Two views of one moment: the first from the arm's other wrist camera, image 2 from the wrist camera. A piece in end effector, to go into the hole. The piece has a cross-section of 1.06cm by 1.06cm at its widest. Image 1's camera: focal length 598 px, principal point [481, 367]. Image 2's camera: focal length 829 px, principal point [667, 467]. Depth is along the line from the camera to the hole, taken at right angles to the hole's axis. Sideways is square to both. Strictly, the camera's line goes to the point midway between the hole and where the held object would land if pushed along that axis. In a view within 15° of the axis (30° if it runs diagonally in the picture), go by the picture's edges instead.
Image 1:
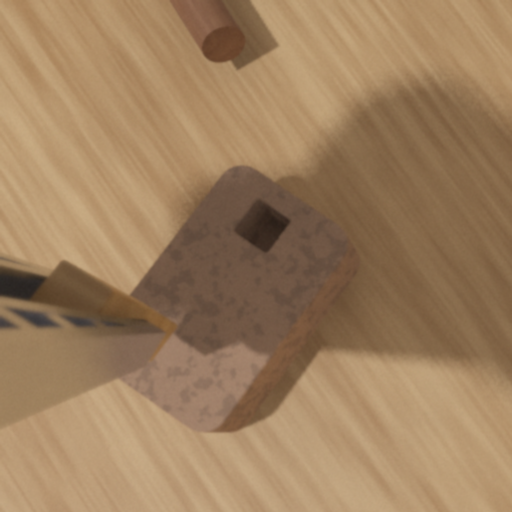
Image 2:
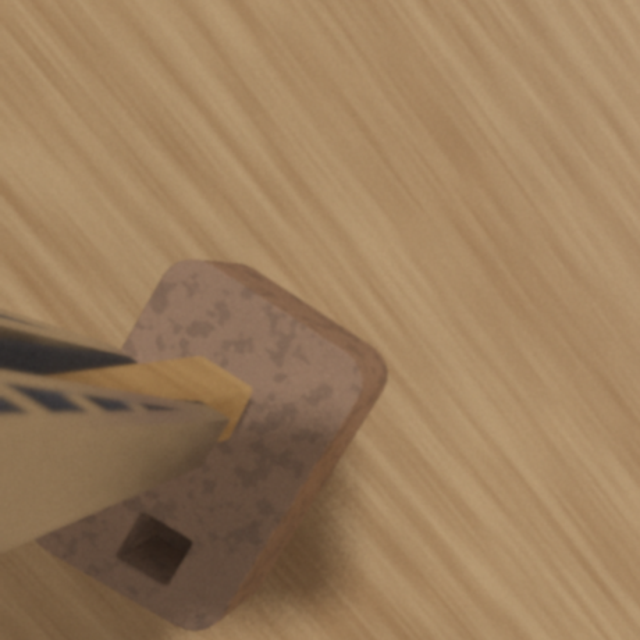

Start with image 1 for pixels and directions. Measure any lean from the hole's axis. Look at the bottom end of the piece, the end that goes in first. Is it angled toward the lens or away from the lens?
away

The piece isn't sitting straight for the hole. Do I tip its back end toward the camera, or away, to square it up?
Away

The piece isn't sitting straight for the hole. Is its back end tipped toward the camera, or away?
Toward

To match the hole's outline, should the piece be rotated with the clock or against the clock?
with

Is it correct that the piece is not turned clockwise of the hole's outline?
Yes

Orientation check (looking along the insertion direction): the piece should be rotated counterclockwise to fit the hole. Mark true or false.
False

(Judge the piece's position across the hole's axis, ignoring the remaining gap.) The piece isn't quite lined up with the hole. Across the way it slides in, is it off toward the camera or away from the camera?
away

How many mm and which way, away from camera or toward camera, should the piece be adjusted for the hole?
2.1 mm toward the camera.

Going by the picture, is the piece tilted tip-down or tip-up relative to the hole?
tip-down

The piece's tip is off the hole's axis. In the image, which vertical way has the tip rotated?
Down

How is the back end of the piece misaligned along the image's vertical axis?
Tilted up

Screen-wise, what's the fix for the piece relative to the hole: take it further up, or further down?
Take it further up on the screen.

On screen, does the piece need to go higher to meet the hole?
Yes
